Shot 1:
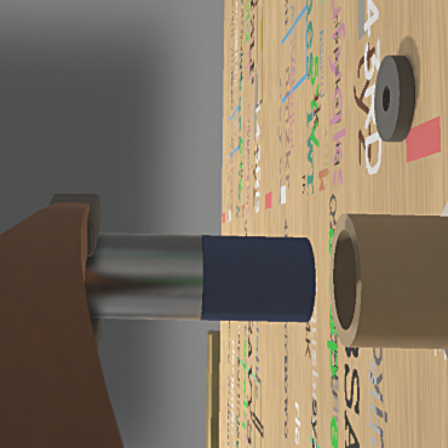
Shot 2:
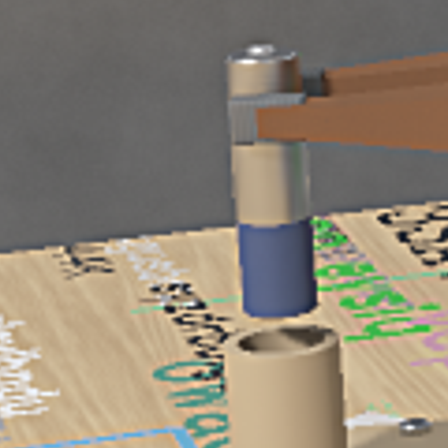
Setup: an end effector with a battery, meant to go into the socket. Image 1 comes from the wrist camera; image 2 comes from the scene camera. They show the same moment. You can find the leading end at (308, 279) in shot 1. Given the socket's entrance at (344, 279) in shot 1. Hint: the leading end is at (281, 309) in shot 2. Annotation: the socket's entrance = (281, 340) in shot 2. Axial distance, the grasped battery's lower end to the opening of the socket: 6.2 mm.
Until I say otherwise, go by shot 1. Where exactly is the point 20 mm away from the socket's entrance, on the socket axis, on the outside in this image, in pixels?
(227, 276)

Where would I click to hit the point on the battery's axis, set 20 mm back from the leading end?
(191, 277)

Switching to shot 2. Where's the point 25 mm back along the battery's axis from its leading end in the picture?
(271, 183)

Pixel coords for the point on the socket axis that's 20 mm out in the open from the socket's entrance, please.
(273, 240)

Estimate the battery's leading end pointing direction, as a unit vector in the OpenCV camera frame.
[0.03, 0.96, 0.27]

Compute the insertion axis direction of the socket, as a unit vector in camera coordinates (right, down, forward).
[0.03, 0.96, 0.27]

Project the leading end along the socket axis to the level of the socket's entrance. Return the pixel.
(283, 340)

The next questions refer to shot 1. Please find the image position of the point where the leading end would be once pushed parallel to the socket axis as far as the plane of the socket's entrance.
(344, 280)

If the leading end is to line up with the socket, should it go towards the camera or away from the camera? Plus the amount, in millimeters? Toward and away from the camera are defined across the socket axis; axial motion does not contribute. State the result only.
0.4 mm away

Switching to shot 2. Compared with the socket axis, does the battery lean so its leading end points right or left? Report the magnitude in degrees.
0 degrees
